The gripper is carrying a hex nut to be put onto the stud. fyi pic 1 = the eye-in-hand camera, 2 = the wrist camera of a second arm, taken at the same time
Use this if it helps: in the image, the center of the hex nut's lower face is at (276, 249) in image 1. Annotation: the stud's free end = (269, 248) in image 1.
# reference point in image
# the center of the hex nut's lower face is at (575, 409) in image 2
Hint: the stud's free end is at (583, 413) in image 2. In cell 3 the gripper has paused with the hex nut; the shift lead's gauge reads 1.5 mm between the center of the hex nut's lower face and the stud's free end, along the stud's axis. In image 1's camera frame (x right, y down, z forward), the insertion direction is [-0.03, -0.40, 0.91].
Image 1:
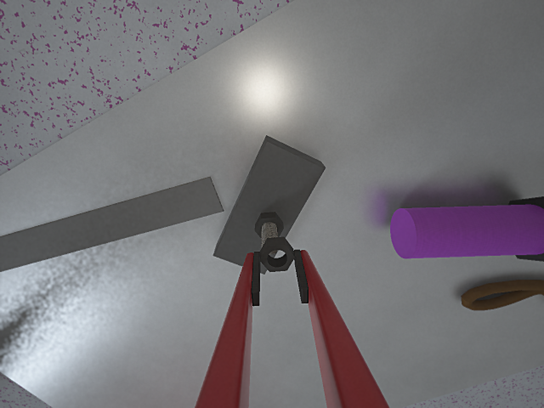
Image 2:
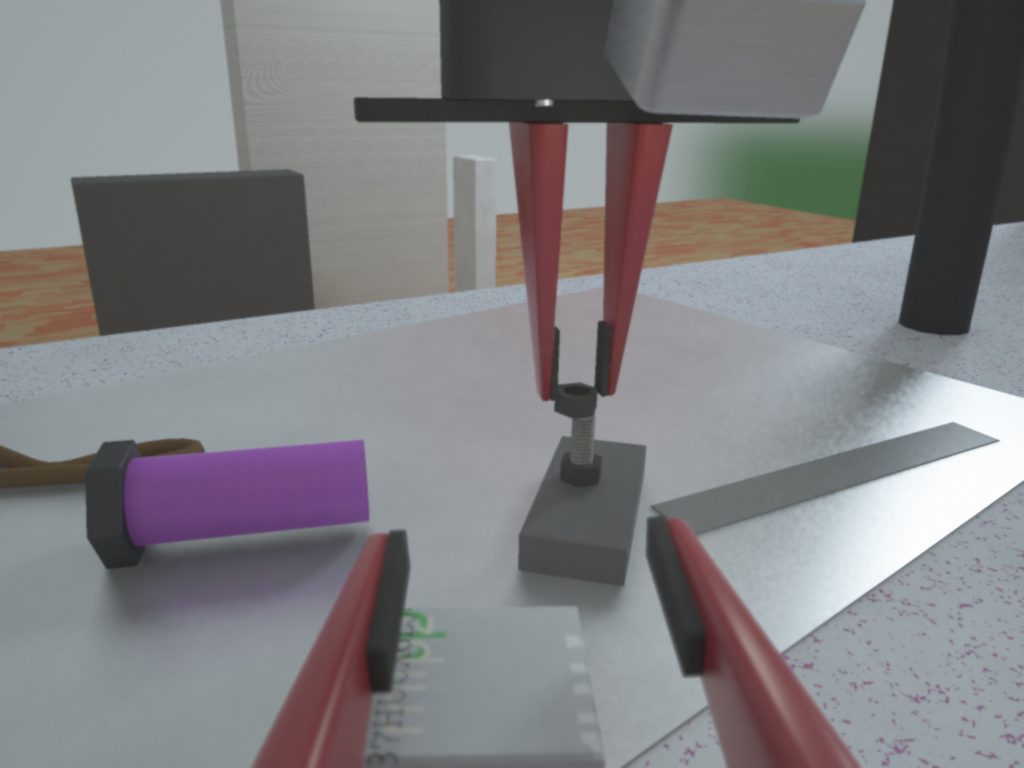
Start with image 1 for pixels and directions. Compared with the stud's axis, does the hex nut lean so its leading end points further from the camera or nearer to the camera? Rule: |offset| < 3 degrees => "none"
none
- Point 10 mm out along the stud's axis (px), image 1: (270, 261)
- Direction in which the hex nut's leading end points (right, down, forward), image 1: [-0.03, -0.39, 0.92]
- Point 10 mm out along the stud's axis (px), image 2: (585, 384)
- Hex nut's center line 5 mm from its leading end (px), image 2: (576, 395)
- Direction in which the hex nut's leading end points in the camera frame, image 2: [-0.02, 0.93, 0.38]
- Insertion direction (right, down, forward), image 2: [-0.01, 0.93, 0.36]
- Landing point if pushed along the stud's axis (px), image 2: (575, 414)
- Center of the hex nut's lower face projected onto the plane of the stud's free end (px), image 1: (276, 247)
